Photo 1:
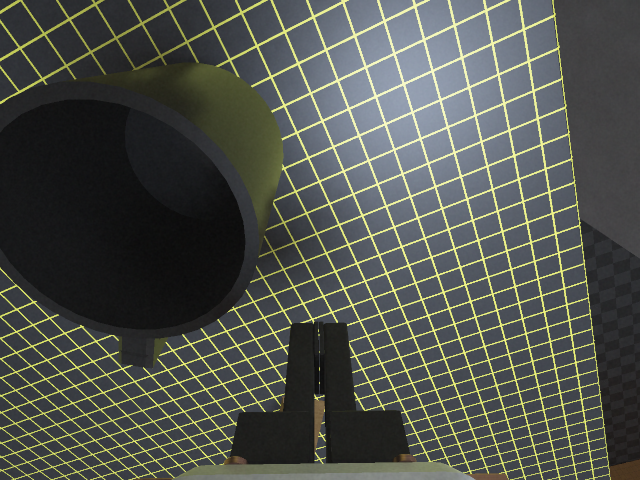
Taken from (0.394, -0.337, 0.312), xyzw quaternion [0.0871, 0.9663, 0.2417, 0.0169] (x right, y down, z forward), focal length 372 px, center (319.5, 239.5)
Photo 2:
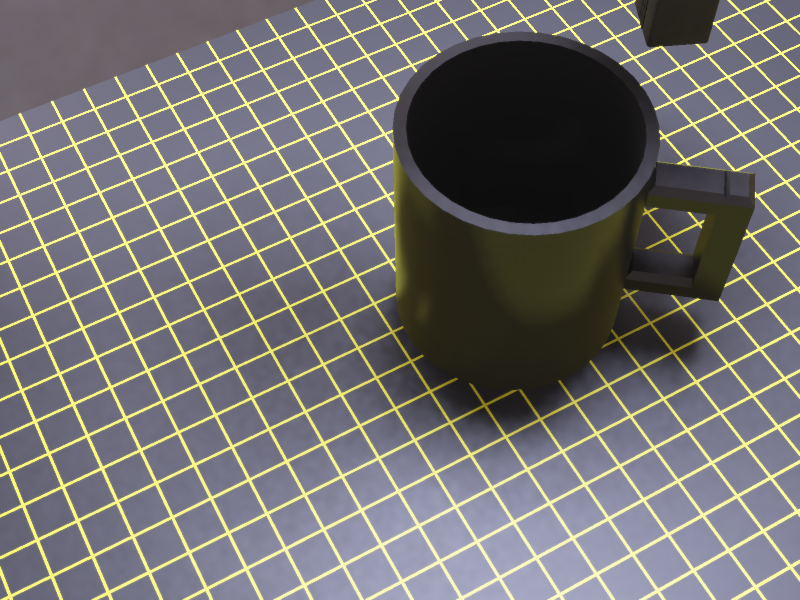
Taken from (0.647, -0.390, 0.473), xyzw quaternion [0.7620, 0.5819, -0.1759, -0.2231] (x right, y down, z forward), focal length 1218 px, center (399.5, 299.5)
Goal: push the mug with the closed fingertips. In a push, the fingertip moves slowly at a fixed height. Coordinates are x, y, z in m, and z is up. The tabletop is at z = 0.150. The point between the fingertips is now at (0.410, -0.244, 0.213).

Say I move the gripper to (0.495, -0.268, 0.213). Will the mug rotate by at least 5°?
Yes.

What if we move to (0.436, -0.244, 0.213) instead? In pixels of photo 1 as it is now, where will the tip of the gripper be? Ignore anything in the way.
(249, 351)

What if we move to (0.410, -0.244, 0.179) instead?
(318, 286)
